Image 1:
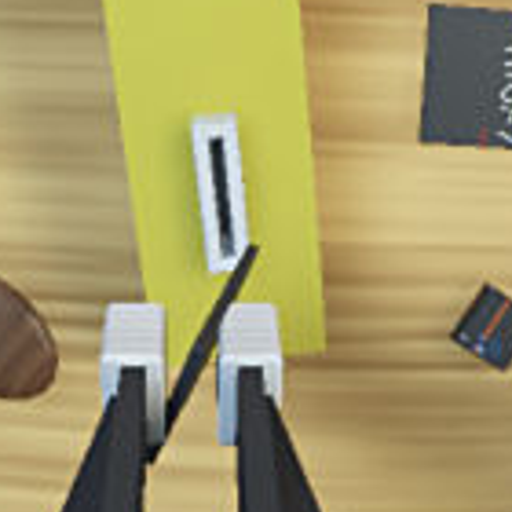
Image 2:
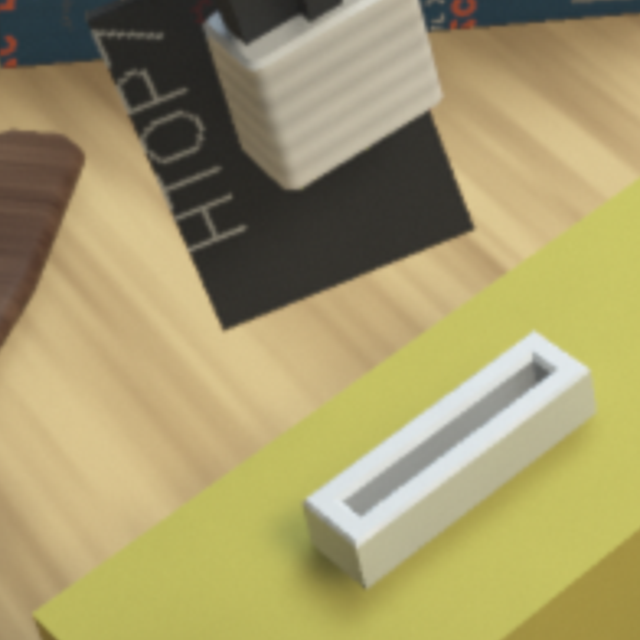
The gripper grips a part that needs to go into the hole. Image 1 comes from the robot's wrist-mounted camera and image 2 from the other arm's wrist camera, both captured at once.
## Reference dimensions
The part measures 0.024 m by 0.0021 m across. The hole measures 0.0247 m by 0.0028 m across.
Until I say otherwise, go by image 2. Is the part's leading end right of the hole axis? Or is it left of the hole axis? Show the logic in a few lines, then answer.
Leading end at (348, 276), hole at (448, 432)
Gap along the axis ≈ 25.9 mm
Pushed straight in, it lands at (391, 475)
Its miss has a component of 64.1 px left
Scale that way ≈ 10.5 px/mm
Offset = 64.1 / 10.5 = 6.1 mm
Answer: left
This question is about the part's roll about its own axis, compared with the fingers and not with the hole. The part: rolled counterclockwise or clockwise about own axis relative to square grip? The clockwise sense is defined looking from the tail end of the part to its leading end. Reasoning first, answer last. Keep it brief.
Across its leading end, its midline runs from (222, 327) to (473, 225)
Square in the fingers, that would run from (234, 345) to (457, 209)
So it's rolled about 20° clockwise
Answer: clockwise
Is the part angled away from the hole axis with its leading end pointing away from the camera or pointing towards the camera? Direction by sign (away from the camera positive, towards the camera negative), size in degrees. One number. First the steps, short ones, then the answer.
Leading end at (348, 276)
10 mm back along its center line: (309, 182)
If it were straight, that would be at (330, 192)
The difference has a component of 17.6 px away from the camera
At about 7.47 px/mm, that's 17.6 / 7.47 = 2.4 mm
Its tail end leans asin(2.4 / 10) = 14° that way, so its leading end points towards the camera
Answer: -14
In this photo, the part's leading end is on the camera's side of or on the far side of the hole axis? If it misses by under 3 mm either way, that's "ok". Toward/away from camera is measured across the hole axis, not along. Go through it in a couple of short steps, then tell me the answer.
Image 2: leading end at (348, 276), hole at (448, 432)
Image 1: leading end at (229, 300), hole at (222, 200)
Let g be the gap along the axis, d the offset away from image 2's camera, and s the offset to the right in image 2
s ≈ -6.1 mm
In image 2 it looks 15.1 mm out along the axis: 0.69 g + 0.72 d + 0.01 s = 15.1
In image 1 it looks 0.5 mm across the axis (right is positive): -0.88 d + 0.48 s = 0.5
Solving: g = 26.0 mm, d = -3.9 mm
Answer: camera's side
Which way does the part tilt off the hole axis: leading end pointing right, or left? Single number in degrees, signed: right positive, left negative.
9
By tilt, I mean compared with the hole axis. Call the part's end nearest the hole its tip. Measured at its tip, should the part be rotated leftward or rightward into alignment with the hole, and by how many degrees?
Leftward, 9°
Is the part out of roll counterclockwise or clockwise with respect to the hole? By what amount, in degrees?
27° clockwise
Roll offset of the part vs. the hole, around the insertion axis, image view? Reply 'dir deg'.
cw 27
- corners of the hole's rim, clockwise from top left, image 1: (207, 139), (222, 138), (235, 258), (221, 260)
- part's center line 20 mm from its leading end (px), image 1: (195, 365)
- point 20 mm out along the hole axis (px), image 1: (224, 246)
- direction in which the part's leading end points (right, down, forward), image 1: [0.30, -0.34, 0.89]
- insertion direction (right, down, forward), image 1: [0.02, -0.31, 0.95]
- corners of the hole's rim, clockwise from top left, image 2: (340, 498), (532, 356), (551, 369), (359, 513)
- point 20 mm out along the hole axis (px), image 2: (418, 281)
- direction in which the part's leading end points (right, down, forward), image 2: [0.33, 0.86, 0.39]
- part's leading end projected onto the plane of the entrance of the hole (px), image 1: (226, 235)
